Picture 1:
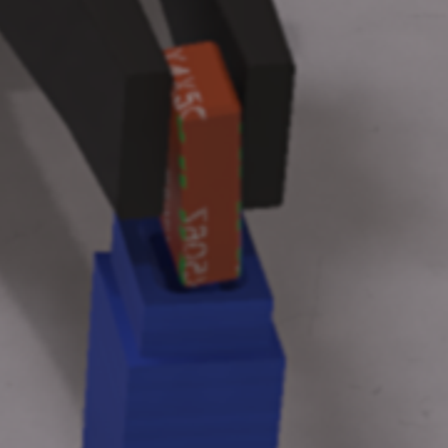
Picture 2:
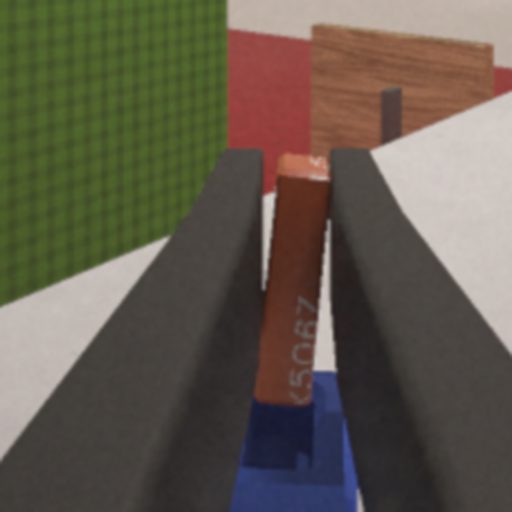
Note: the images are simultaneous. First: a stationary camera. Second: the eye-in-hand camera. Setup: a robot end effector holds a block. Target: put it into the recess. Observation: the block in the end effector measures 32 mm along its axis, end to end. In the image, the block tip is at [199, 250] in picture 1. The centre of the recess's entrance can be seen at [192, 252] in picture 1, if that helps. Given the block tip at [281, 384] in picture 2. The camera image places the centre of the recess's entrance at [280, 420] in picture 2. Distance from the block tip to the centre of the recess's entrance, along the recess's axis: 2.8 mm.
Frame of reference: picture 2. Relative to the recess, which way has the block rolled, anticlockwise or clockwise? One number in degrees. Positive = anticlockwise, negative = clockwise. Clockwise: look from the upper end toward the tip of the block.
3

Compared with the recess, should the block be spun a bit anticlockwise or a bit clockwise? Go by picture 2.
clockwise

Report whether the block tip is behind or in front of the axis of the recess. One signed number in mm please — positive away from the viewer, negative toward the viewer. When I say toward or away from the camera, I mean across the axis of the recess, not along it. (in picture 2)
3.8

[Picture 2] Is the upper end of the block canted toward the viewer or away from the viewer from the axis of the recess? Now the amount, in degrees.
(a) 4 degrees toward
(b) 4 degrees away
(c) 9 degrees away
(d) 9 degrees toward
c

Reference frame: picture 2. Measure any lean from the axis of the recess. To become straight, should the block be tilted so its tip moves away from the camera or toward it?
It should be tilted so its tip moves away from the camera.
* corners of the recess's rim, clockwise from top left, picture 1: [148, 222], [215, 219], [237, 283], [169, 287]
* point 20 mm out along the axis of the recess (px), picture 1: [202, 130]
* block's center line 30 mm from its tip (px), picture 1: [198, 85]
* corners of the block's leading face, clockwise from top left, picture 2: [262, 363], [302, 367], [303, 407], [258, 402]
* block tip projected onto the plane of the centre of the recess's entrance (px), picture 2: [281, 403]
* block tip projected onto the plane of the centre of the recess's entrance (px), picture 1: [198, 268]

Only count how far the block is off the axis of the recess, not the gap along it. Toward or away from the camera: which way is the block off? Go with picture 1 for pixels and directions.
Toward the camera

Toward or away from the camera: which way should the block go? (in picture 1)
Away from the camera
